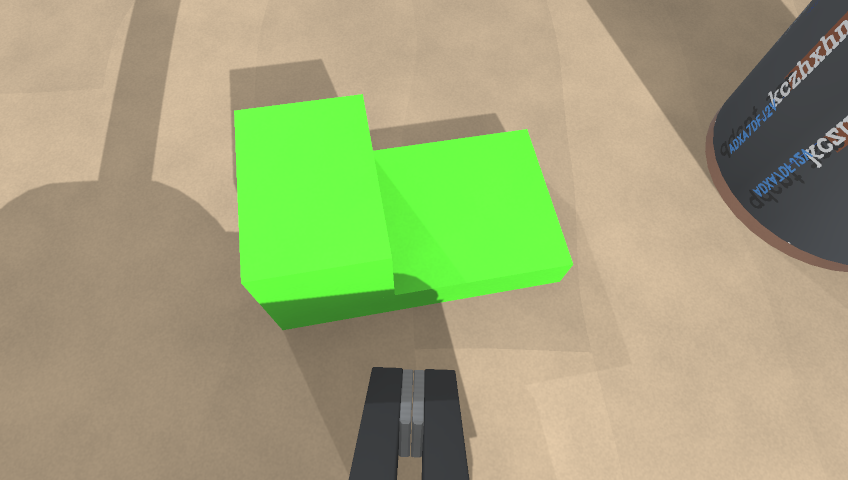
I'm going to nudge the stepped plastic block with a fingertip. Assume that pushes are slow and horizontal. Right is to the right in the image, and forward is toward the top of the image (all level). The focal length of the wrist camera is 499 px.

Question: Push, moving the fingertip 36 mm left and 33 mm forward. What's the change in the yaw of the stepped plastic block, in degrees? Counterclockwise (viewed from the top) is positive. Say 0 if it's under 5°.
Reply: -25

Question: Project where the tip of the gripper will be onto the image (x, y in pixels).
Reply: (280, 257)
